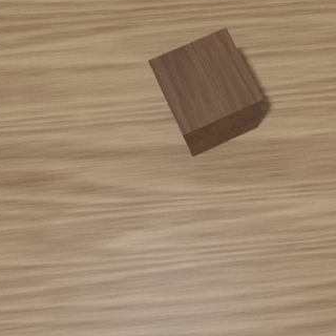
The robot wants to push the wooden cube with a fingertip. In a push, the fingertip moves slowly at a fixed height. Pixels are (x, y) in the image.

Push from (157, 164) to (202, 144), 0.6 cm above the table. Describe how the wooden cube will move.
It slides, and turns counterclockwise by about 20° (seen from above).
